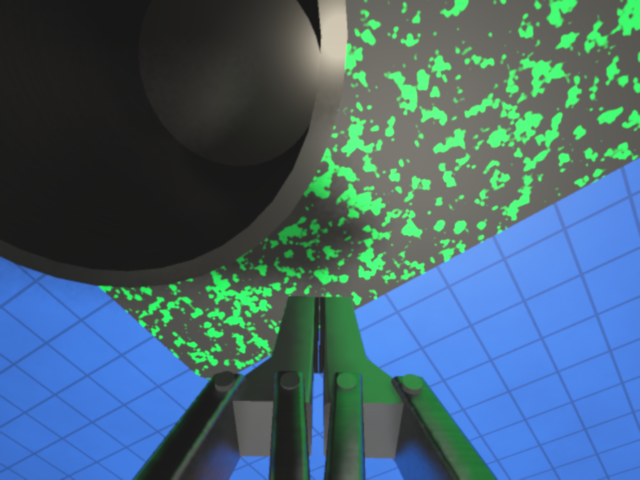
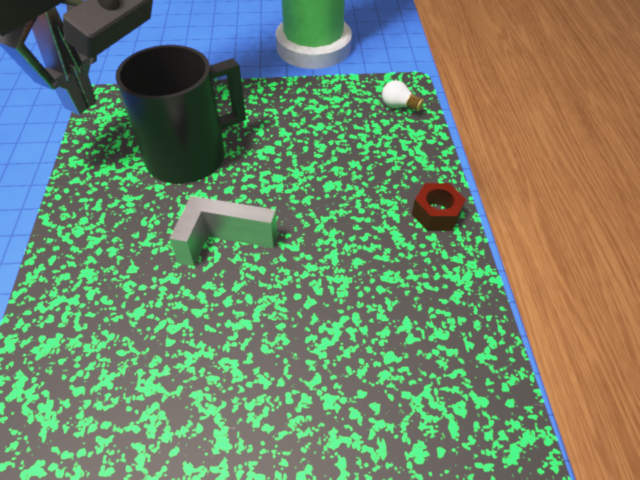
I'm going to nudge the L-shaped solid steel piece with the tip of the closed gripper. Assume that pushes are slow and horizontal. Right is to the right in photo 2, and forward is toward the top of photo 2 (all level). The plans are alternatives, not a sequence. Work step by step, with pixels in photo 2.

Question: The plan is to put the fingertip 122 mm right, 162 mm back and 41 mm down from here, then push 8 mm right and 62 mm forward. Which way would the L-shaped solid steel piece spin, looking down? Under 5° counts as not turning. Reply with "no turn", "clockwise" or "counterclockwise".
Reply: Center of mass: [219, 226]
Path: [197, 277] to [217, 217]
Looking along the push, its line passes 6 mm left of the center of mass.
Pushing on the left turns it clockwise.
Answer: clockwise

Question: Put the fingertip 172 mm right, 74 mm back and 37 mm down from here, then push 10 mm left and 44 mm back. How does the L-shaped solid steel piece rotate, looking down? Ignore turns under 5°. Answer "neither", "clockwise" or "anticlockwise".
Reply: Center of mass: [219, 226]
Path: [267, 193] to [252, 231]
Looking along the push, its line passes 28 mm left of the center of mass.
Pushing on the left turns it clockwise.
Answer: clockwise

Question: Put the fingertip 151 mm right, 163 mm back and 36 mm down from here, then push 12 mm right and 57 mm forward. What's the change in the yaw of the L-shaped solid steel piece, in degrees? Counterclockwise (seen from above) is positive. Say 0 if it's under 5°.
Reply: Center of mass: [219, 226]
Path: [233, 275] to [254, 220]
Looking along the push, its line passes 27 mm right of the center of mass.
Pushing on the right turns it counterclockwise.
Answer: 32

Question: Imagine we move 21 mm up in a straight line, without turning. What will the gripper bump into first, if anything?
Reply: Path of the gripper's tip: [80, 105] to [72, 85]
Height above the table: 53 mm to 74 mm
Nothing is in the way.
Answer: Nothing

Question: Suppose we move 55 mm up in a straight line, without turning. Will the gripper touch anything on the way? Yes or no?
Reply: Path of the gripper's tip: [80, 105] to [58, 51]
Height above the table: 53 mm to 108 mm
Nothing is in the way.
Answer: No

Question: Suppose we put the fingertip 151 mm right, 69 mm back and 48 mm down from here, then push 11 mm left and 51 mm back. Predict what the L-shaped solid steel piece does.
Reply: Center of mass: [219, 226]
Path: [245, 197] to [227, 240]
Looking along the push, its line passes 7 mm left of the center of mass.
Pushing on the left turns it clockwise.
Answer: It slides, and turns clockwise by about 20° (seen from above).

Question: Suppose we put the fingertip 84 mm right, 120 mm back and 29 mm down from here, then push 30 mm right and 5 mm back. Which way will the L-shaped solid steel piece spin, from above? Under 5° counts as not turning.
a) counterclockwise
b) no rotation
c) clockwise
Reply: Center of mass: [219, 226]
Path: [154, 227] to [190, 231]
Looking along the push, its line passes 14 mm right of the center of mass.
Pushing on the right turns it counterclockwise.
Answer: a

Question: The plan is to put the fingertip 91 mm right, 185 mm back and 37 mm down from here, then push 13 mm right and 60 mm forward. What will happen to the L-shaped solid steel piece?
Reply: Center of mass: [219, 226]
Path: [151, 299] to [181, 237]
Looking along the push, its line passes 27 mm left of the center of mass.
Pushing on the left turns it clockwise.
Answer: It slides, and turns clockwise by about 20° (seen from above).
